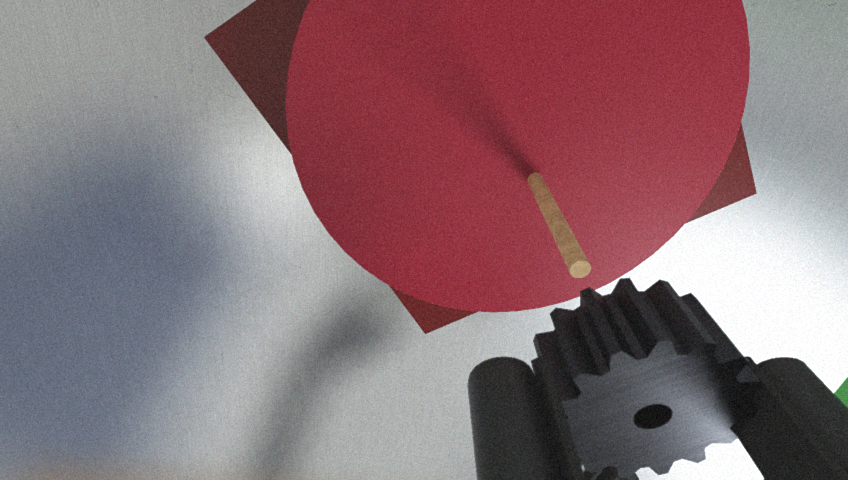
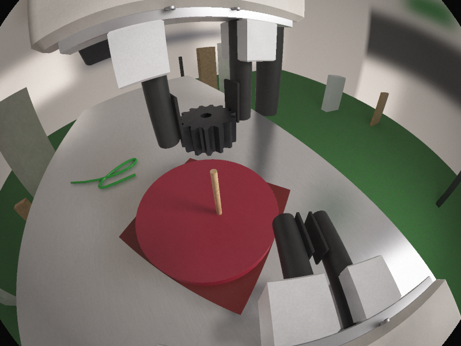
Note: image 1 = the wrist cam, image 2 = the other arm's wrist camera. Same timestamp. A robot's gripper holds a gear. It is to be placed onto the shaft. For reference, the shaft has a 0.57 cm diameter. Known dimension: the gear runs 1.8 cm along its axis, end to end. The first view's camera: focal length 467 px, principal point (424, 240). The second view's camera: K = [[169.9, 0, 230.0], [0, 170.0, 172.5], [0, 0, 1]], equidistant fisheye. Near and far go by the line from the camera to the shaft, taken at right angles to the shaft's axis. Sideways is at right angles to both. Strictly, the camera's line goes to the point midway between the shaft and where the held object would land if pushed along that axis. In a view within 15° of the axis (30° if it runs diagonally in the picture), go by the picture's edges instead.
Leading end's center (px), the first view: (618, 348)
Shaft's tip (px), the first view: (580, 269)
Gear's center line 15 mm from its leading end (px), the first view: (647, 405)
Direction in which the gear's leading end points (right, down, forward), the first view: [0.00, -0.51, 0.86]
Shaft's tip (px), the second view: (213, 171)
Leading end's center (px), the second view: (208, 138)
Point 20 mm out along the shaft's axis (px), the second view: (211, 150)
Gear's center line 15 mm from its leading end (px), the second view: (206, 119)
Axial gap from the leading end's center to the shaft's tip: 30.1 mm
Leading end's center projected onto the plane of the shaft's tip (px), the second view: (212, 171)
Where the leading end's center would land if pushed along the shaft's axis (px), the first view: (578, 268)
